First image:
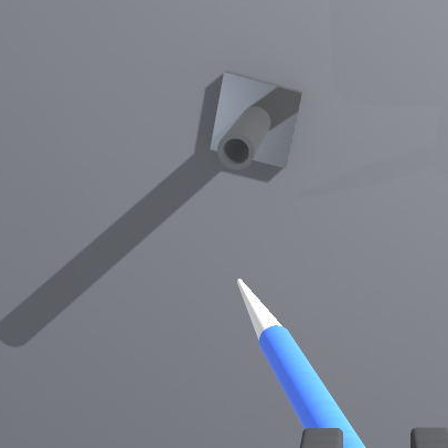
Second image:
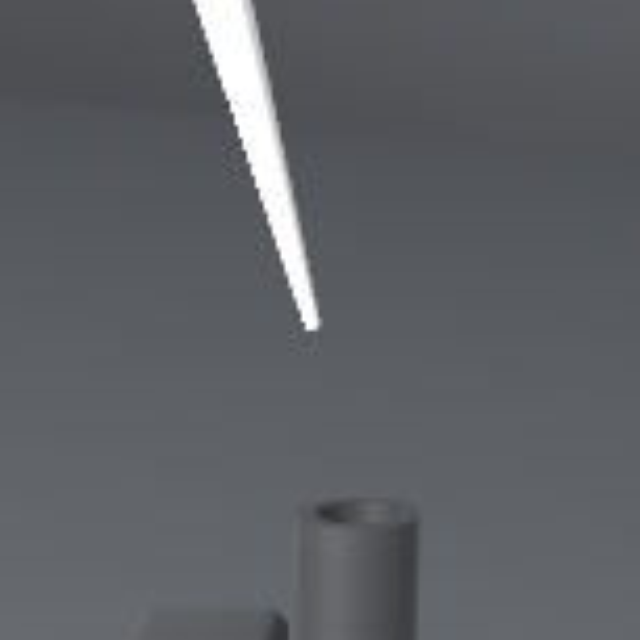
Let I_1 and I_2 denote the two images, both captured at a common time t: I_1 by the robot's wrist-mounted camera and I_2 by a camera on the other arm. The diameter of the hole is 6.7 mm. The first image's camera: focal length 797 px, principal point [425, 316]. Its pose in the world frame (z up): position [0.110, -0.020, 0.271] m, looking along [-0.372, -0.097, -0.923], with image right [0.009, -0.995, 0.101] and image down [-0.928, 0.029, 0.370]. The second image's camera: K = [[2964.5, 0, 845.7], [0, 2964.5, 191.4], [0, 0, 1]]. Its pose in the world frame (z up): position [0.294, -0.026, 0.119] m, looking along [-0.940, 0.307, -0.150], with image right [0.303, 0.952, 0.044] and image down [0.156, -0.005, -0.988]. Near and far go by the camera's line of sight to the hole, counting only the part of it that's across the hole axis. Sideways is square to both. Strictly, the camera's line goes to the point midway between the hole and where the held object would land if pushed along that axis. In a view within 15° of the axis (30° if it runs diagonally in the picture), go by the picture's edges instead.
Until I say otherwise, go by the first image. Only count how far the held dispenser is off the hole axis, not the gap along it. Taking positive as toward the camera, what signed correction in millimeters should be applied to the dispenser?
+30 mm

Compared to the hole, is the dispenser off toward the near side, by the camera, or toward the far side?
Toward the far side, 30 mm.

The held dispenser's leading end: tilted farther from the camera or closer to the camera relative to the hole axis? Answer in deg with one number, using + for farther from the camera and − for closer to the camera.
9.4

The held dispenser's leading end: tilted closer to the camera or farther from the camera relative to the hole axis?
farther

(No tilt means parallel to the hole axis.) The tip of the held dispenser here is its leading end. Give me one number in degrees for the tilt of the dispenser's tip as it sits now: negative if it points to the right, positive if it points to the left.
+13.2°

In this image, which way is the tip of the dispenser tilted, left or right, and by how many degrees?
Left, 13.2 degrees
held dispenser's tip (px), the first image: [239, 281]
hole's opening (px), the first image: [236, 151]
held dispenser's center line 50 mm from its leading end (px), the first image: [278, 346]
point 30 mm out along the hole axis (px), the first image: [220, 175]
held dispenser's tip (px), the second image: [313, 326]
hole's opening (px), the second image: [358, 512]
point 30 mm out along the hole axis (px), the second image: [366, 126]
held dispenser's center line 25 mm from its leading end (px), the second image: [237, 52]
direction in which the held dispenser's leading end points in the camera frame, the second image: [0.21, 0.94, 0.26]
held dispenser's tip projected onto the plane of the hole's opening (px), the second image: [311, 415]
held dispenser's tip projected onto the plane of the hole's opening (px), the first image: [242, 271]

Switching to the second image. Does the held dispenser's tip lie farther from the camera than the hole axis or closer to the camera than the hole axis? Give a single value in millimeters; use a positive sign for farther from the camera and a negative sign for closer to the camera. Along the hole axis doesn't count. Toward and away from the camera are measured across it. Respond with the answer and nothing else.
33

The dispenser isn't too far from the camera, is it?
Yes, it is.

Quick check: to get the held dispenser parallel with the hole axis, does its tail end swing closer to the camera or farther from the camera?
farther
